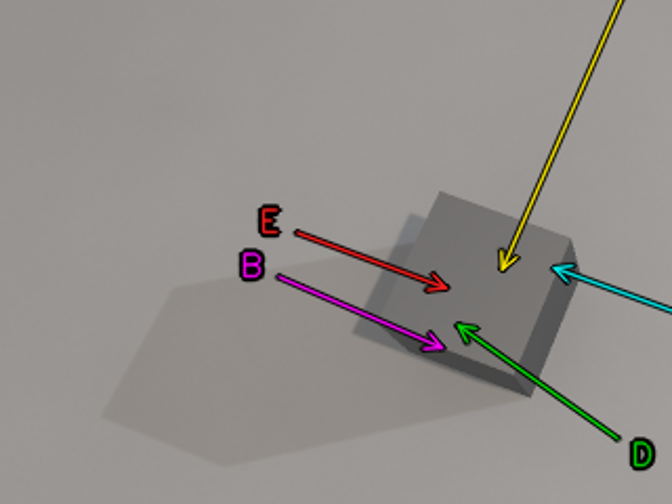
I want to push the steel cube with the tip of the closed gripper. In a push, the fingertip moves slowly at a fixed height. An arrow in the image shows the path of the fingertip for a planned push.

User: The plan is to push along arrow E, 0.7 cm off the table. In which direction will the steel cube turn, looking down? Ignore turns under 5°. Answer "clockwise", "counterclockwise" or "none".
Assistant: none
